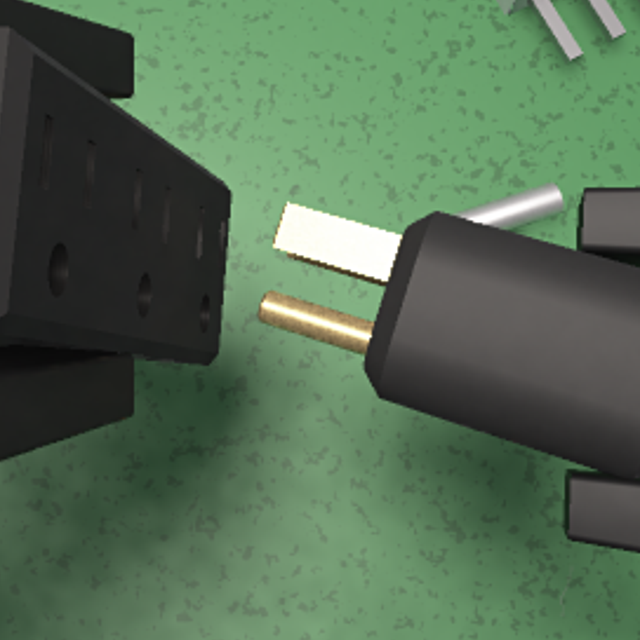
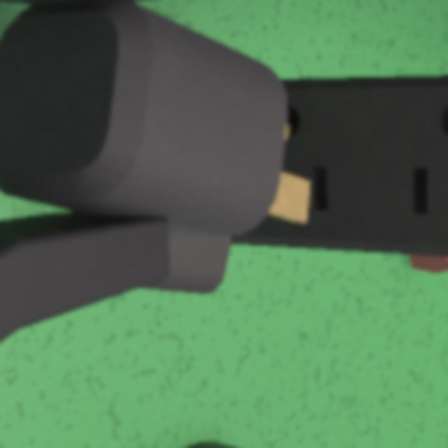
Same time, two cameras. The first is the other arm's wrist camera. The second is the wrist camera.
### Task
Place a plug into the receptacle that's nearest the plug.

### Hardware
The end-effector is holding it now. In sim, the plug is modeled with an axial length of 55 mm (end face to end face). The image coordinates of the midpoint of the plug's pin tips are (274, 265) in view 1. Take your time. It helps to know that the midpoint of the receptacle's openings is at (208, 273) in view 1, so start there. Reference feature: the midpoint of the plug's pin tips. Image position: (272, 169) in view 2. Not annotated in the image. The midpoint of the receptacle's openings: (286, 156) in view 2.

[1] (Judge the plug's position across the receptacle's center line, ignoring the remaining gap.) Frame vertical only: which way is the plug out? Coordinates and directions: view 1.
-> Toward the top
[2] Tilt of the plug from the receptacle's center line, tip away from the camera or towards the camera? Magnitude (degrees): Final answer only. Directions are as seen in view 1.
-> Towards, 1°
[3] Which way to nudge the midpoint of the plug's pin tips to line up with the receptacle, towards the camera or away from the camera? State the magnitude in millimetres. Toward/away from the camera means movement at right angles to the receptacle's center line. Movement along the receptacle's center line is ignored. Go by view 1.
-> Away, 3.0 mm
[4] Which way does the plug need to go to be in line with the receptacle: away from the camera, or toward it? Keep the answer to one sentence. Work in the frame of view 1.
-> It needs to go away from the camera.
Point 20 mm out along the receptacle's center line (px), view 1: (346, 282)
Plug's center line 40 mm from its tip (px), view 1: (562, 353)
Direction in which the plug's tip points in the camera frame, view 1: [-0.92, -0.28, 0.29]
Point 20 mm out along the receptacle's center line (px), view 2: (224, 163)
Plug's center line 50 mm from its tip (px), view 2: (73, 100)
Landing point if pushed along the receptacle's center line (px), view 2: (302, 165)
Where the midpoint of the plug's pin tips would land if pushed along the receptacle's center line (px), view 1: (203, 261)
